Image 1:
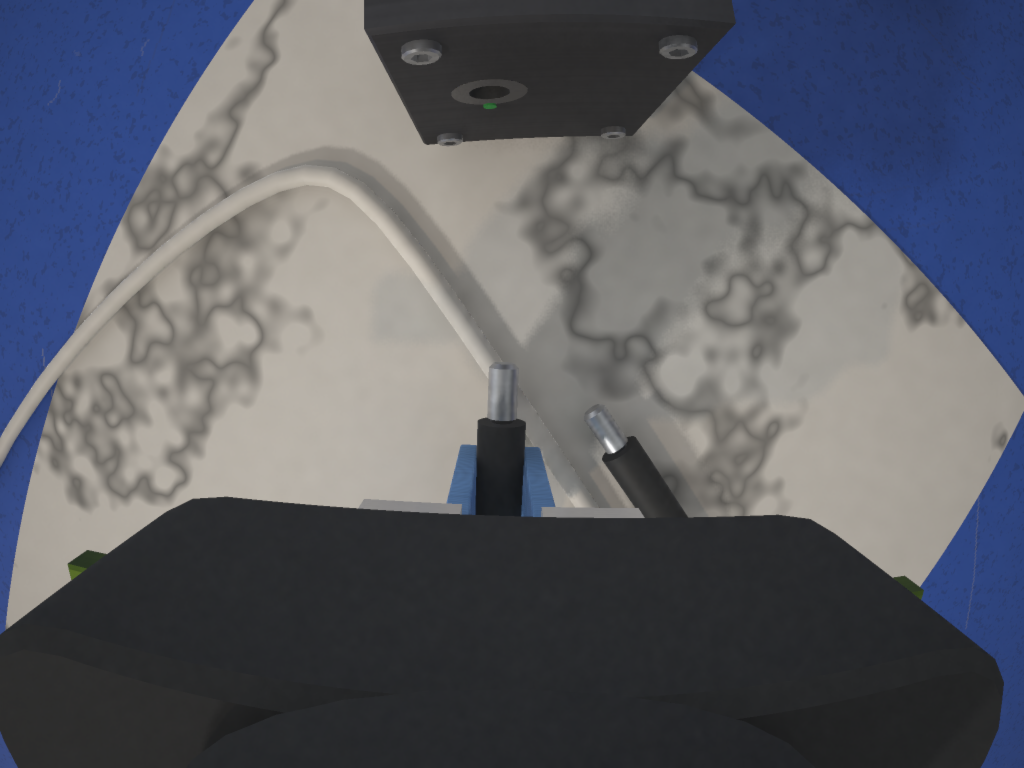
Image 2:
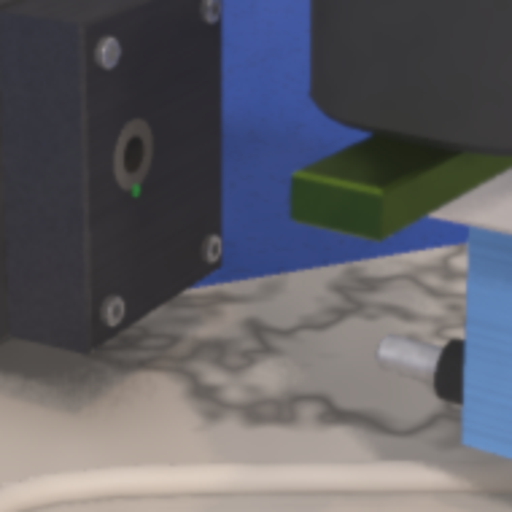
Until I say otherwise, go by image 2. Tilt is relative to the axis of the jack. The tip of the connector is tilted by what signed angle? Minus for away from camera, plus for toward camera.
-6°
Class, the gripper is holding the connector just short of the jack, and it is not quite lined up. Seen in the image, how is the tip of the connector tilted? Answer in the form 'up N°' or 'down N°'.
up 2°
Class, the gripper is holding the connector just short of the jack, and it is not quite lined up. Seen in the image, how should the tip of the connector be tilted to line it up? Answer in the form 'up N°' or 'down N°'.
down 2°
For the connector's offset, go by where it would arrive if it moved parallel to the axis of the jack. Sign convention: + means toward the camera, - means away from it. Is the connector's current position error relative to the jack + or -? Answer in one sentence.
The error is -.
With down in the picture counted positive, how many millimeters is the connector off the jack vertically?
21.1 mm
